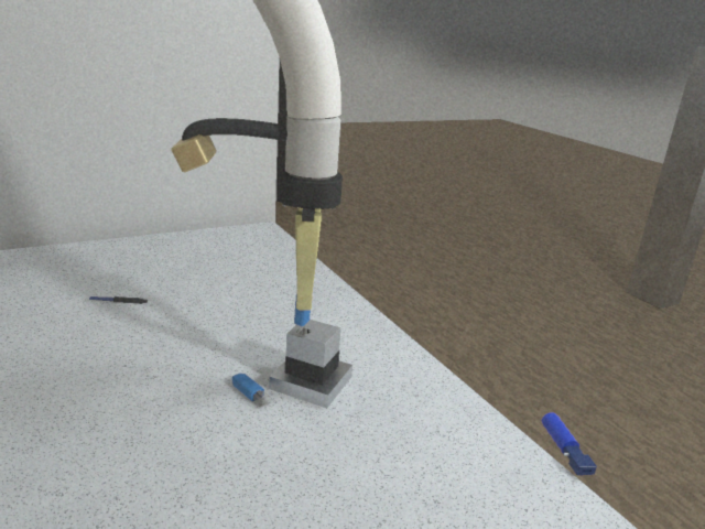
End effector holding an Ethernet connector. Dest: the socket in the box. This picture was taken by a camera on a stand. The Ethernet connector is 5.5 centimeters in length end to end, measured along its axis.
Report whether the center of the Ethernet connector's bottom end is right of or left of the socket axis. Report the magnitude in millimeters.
left, 3 mm
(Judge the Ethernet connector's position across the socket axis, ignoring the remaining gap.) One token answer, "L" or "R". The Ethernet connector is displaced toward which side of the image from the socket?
L
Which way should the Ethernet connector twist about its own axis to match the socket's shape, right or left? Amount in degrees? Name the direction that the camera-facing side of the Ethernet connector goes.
Hard to tell from this view: probably between 36.0° left and 9.0° right. A closer look or another angle would help.
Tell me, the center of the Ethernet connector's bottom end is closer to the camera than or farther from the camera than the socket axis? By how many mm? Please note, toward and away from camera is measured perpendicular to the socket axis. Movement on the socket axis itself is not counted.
Hard to tell from this view: somewhere between 8 mm closer and 2 mm farther. A closer look or another angle would help.
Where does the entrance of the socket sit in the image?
(304, 331)
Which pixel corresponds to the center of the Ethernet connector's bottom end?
(301, 333)
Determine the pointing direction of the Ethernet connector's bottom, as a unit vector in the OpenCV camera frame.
[-0.11, 0.85, 0.51]
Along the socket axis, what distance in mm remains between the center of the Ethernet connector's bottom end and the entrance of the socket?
1 mm
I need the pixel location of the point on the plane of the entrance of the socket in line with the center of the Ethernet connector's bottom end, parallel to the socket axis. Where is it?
(300, 334)
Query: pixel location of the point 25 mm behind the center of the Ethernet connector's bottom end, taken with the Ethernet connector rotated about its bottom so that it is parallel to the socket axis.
(302, 311)
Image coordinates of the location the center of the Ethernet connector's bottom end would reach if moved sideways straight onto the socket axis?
(304, 330)
